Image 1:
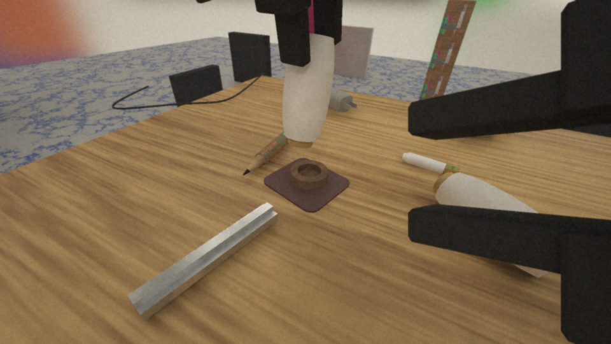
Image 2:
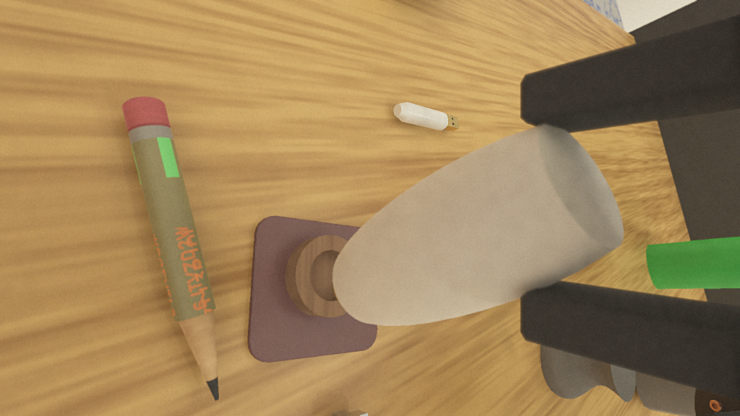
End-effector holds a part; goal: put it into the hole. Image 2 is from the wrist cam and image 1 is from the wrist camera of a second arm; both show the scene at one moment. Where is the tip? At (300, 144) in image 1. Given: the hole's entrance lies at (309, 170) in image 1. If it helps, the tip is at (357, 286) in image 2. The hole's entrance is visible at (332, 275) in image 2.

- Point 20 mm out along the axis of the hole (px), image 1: (310, 150)
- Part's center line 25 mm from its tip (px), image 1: (304, 113)
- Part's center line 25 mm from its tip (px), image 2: (403, 265)
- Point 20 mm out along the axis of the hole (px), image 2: (362, 272)
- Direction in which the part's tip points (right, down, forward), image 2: [-0.57, 0.41, 0.71]
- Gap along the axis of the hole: 2.56 cm
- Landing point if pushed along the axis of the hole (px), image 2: (318, 288)
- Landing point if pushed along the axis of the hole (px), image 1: (299, 169)

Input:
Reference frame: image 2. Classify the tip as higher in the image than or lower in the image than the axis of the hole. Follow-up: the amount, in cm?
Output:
Lower, 0.49 cm

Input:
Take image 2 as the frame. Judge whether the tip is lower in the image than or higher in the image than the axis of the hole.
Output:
Lower

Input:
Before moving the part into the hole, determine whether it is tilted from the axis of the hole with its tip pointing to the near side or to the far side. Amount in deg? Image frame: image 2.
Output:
Far side, 2.2°

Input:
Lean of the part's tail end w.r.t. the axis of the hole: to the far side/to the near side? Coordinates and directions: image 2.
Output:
Near side

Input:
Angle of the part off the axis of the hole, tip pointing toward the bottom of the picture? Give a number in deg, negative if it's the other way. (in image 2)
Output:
13.0

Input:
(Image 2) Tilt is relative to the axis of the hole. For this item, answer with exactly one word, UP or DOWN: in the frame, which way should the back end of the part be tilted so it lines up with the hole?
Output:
DOWN

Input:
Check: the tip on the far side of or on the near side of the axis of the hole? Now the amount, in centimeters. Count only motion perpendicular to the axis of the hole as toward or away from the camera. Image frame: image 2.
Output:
Near side, 0.69 cm

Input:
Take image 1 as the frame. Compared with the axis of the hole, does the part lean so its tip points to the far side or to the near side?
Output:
Near side

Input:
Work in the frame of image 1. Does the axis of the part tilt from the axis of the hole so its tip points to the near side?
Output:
Yes
